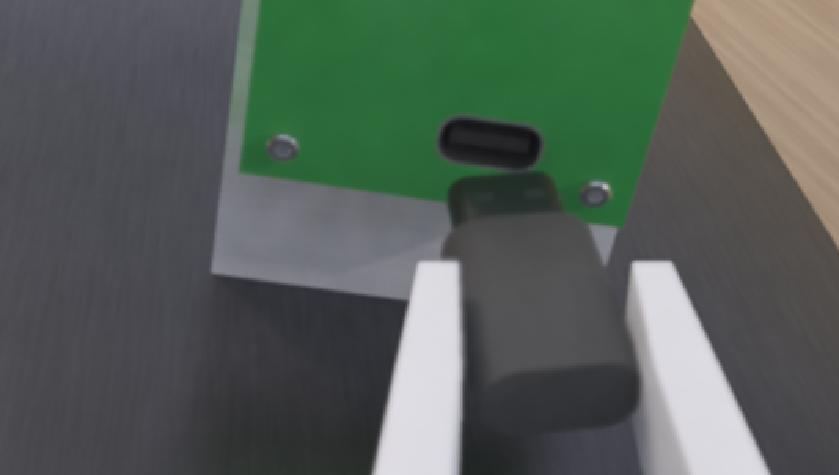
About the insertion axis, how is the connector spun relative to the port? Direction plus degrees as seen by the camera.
CCW 10°
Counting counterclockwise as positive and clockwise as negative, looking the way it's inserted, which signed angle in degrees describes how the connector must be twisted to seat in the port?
-10°
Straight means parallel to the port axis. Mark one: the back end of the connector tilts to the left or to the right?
right
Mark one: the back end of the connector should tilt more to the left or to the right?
left
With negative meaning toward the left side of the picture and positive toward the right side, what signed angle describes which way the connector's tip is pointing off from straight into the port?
-7°
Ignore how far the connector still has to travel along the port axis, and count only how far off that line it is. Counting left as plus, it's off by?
-1 mm
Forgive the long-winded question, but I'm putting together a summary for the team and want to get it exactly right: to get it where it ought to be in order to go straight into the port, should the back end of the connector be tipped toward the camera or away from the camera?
Toward
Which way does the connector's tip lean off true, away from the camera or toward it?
Toward
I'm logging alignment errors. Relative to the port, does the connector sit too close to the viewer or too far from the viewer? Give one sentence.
It sits too close to the viewer.
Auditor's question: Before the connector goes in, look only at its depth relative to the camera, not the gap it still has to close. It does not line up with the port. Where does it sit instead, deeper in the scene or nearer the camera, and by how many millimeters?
Nearer the camera, 3 mm
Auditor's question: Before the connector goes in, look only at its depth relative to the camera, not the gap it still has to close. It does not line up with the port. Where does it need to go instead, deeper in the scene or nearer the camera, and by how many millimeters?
Deeper in the scene, 3 mm
